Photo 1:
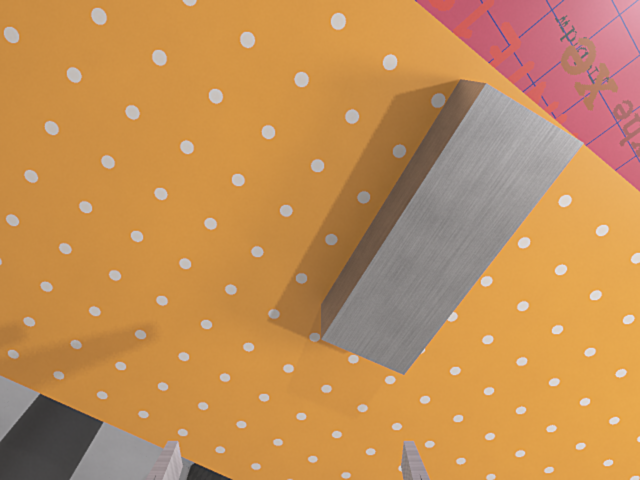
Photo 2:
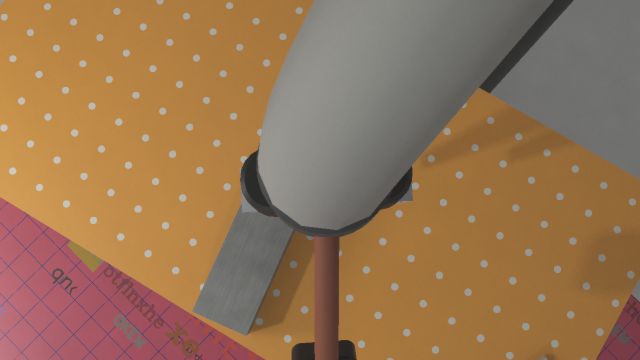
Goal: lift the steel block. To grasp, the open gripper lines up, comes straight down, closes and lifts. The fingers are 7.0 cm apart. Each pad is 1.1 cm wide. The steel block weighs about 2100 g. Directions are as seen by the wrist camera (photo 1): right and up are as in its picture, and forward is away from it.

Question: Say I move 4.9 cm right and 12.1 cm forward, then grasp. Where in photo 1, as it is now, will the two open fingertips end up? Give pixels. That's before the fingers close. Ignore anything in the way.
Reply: (328, 350) and (444, 350)

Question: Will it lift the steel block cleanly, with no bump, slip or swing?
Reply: No

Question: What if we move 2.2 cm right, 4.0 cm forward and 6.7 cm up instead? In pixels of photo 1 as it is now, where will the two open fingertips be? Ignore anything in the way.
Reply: (266, 241) and (437, 241)

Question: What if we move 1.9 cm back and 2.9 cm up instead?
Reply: (156, 380) and (416, 381)

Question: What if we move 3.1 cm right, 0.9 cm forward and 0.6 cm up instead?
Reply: (281, 422) and (489, 422)
